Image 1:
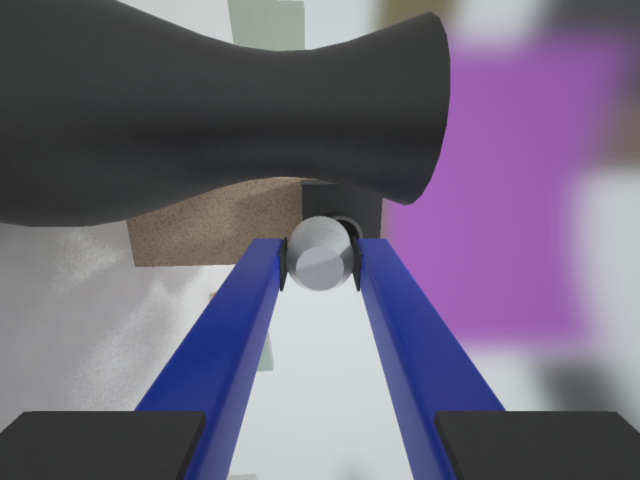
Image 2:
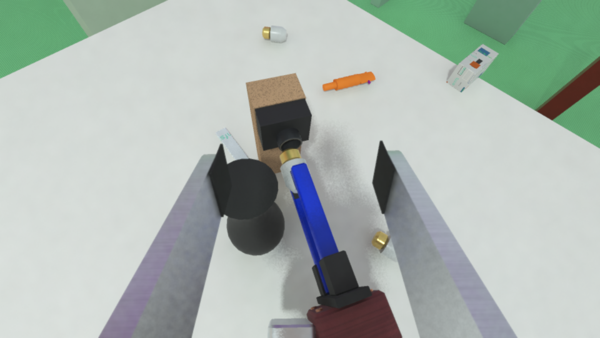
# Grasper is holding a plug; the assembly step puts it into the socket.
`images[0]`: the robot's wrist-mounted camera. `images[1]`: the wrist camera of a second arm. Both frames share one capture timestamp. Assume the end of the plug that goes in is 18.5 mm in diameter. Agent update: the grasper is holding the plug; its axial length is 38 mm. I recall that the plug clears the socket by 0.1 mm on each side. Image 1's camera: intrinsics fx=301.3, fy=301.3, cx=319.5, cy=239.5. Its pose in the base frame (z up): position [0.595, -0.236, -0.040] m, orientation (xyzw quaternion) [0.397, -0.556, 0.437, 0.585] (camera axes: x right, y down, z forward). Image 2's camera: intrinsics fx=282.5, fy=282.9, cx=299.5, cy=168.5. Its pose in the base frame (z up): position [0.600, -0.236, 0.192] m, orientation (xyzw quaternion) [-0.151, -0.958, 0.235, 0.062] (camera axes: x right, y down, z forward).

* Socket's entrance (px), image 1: (339, 239)
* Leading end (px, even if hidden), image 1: (319, 235)
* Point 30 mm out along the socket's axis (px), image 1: (350, 263)
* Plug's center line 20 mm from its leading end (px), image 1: (320, 250)
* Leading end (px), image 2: (288, 151)
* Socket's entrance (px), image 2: (290, 145)
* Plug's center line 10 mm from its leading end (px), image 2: (291, 161)
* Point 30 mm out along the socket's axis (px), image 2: (301, 174)
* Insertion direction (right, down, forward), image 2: [-0.30, -0.85, 0.43]
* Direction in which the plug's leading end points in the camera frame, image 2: [-0.31, -0.88, 0.37]
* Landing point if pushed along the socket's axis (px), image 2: (288, 151)
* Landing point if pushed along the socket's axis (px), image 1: (319, 234)
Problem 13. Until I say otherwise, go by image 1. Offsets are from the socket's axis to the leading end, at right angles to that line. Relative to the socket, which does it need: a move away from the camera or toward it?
away
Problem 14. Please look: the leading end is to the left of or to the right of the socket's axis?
Left
